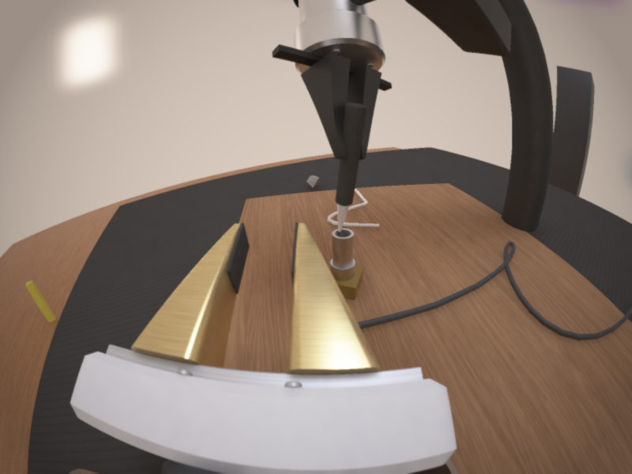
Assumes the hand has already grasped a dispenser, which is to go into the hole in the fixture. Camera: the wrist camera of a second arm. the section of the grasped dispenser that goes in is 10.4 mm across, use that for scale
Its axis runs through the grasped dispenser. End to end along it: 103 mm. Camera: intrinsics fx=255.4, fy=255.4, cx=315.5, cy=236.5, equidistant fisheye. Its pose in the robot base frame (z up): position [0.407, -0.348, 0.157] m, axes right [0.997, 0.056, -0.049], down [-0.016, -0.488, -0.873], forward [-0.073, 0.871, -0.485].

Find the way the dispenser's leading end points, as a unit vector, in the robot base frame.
[-0.12, 0.15, -0.98]
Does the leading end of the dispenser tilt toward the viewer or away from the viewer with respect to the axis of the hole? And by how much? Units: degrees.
Away, 8.4 deg
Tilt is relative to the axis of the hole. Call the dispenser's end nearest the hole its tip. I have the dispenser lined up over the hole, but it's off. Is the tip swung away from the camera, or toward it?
Away from the camera.
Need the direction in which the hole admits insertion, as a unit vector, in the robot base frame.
[0.00, 0.00, -1.00]
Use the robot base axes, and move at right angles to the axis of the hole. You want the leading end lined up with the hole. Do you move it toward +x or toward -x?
+x
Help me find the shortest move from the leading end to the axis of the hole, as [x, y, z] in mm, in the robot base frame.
[2.7, -3.4, 0.0]
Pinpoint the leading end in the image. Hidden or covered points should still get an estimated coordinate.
(339, 231)
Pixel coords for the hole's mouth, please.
(343, 233)
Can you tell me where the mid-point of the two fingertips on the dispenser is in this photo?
(350, 159)
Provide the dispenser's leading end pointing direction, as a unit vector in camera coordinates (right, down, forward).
[-0.06, 0.79, 0.61]
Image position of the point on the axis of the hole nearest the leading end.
(343, 233)
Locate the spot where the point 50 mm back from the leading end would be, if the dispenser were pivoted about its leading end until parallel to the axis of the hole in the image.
(338, 172)
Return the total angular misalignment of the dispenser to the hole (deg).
11.0 deg
